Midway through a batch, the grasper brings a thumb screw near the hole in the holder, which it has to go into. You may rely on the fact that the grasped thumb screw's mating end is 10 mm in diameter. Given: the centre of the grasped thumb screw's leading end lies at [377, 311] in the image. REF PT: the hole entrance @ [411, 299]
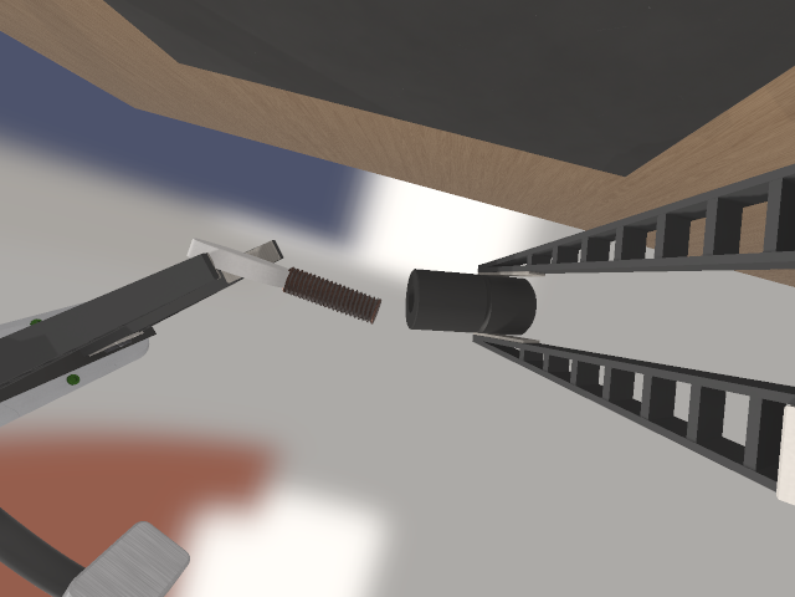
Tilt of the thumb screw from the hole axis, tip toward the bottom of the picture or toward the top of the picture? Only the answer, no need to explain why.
down
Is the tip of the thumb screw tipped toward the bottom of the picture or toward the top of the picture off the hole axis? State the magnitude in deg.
down, 16°
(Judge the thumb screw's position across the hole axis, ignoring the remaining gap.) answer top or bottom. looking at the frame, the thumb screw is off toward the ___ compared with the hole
bottom
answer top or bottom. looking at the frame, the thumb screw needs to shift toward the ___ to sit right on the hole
top
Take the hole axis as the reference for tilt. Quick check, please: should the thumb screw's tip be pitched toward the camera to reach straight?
No
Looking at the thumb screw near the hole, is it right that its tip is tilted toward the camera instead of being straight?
Yes
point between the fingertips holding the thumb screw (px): [250, 256]
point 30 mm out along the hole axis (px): [327, 292]
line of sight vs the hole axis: 78°
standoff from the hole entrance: 12.2 mm
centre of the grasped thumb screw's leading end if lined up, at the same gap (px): [377, 296]
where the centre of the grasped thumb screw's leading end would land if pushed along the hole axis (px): [410, 314]
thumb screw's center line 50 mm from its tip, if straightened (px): [226, 302]
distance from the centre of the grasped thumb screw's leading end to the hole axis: 5.5 mm
